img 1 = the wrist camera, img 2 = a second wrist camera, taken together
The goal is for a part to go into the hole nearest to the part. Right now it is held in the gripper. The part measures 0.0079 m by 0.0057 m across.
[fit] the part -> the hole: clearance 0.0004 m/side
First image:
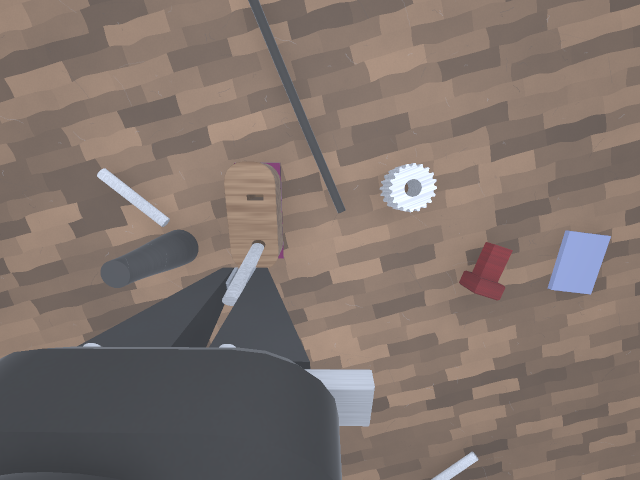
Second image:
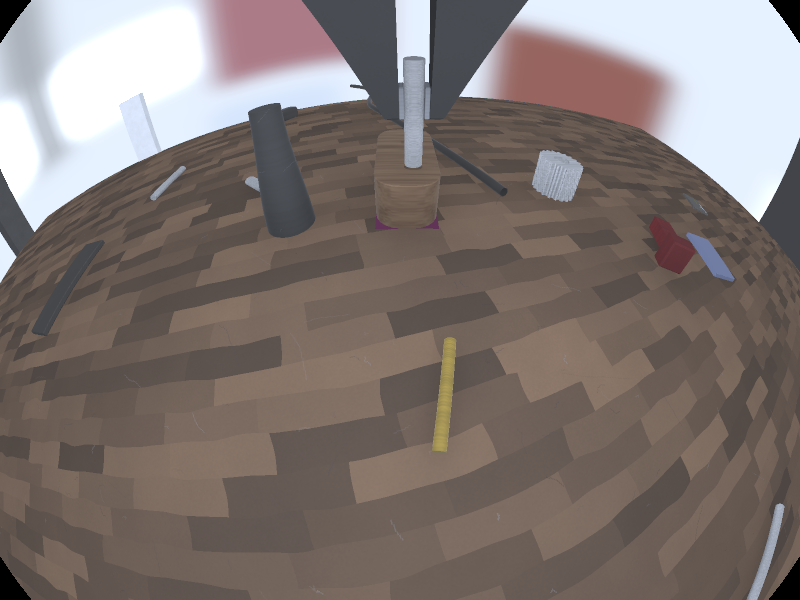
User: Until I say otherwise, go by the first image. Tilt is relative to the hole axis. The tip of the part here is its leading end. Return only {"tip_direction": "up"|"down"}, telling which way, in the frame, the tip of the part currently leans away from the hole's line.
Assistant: {"tip_direction": "up"}
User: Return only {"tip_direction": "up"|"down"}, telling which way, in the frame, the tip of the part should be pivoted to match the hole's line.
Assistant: {"tip_direction": "down"}
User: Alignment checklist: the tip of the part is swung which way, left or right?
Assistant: right
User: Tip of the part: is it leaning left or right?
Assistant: Right.
